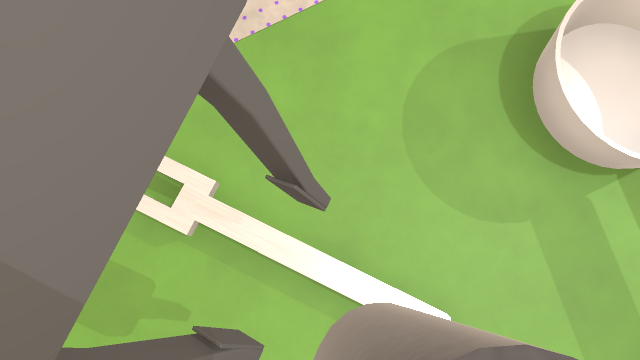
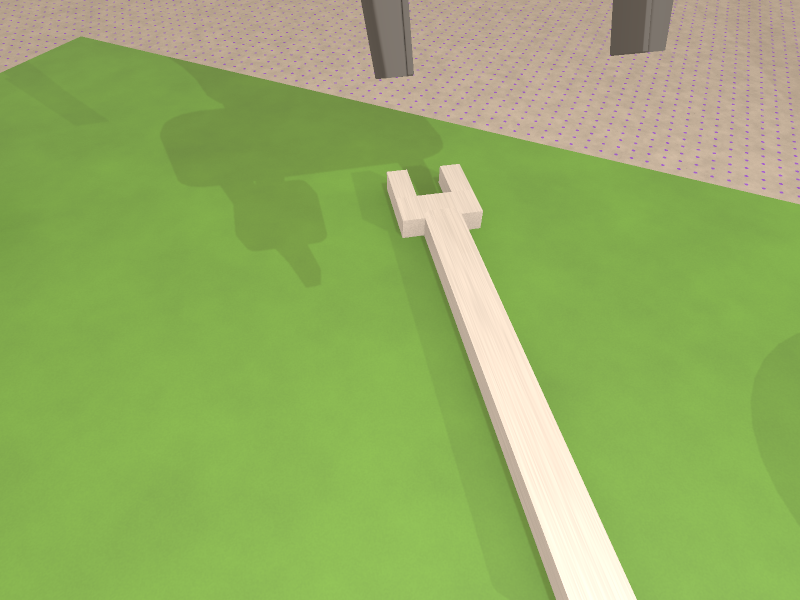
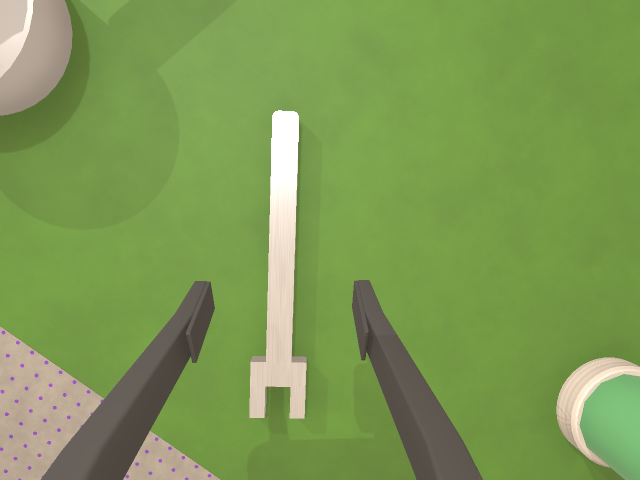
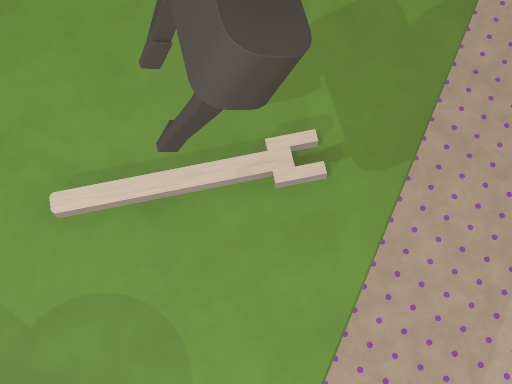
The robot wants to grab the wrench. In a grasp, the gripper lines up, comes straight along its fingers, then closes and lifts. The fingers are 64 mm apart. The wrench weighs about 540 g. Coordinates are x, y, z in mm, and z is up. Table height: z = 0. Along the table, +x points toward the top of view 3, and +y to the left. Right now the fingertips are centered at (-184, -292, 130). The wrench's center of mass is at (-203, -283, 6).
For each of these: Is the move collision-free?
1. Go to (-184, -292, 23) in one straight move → Yes.
